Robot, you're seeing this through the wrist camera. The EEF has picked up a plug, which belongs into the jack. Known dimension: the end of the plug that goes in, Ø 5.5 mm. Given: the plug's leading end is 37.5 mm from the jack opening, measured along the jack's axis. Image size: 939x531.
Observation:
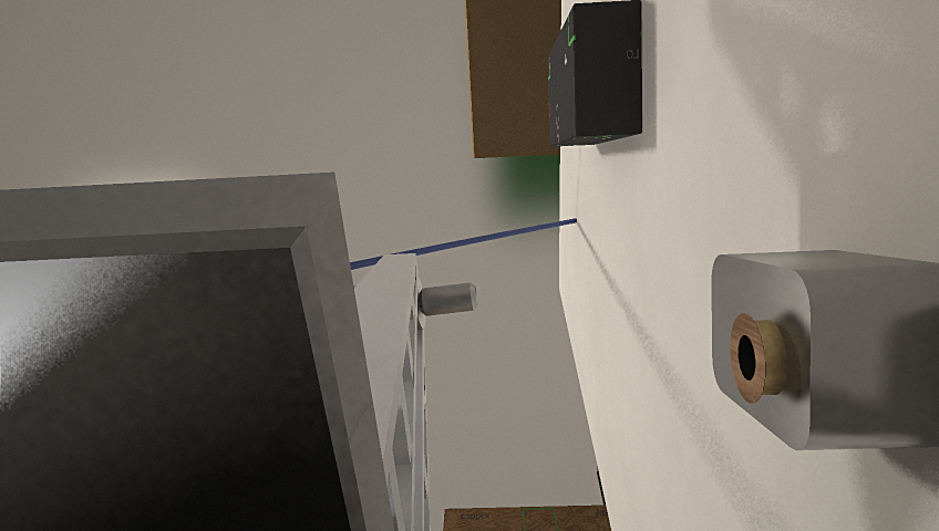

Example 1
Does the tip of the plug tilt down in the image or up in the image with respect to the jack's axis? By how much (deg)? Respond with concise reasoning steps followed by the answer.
Tip at (476, 295)
10 mm back along its center line: (425, 302)
If it were straight, that would be at (424, 297)
The difference has a component of 4.1 px down in the image
At about 5.14 px/mm, that's 4.1 / 5.14 = 0.8 mm
Its tail end leans asin(0.8 / 10) = 5° that way, so its tip points up in the image
Answer: 5 degrees up

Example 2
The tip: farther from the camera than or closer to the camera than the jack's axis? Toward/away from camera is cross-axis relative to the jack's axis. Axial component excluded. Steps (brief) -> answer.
Tip at (476, 295), jack at (746, 357)
Gap along the axis ≈ 37.5 mm
Pushed straight in, it lands at (672, 288)
Its miss has a component of 67.5 px farther from the camera
Scale that way ≈ 1.94 px/mm
Offset = 67.5 / 1.94 = 34.8 mm
Answer: Farther

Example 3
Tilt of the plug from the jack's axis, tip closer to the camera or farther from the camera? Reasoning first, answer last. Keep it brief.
If it were straight, the plug would be seen about 92° from end-on
It's seen about 94° from end-on
Its tail end leans 94 - 92 = 2° farther from the camera, so its tip points closer to the camera
Answer: Closer

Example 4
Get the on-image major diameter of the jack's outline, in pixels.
46

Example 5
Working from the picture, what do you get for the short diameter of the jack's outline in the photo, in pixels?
17

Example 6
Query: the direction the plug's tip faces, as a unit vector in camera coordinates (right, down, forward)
[0.99, -0.12, -0.08]

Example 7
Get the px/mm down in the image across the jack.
7.5

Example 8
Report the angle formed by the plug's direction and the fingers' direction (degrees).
91

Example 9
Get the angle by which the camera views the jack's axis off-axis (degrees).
70

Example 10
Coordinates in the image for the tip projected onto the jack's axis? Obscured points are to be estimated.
(470, 366)
